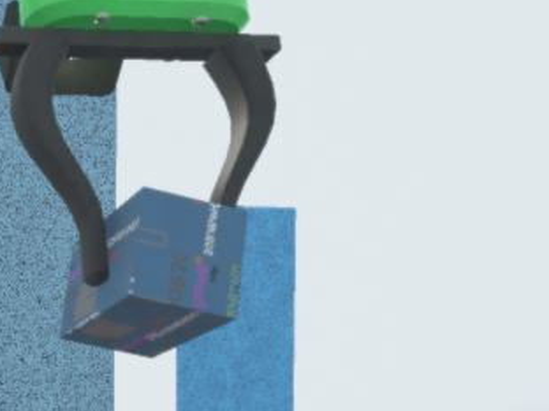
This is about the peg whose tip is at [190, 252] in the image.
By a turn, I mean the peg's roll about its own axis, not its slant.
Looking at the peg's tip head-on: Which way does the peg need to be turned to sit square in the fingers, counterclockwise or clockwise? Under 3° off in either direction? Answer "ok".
Counterclockwise

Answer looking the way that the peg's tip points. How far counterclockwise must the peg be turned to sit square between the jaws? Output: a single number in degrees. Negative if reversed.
-13

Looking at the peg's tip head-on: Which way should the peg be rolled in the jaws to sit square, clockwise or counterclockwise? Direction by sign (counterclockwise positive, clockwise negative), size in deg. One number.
13

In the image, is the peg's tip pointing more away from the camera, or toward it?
Toward

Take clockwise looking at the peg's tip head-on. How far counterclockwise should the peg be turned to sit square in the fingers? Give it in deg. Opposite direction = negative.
13
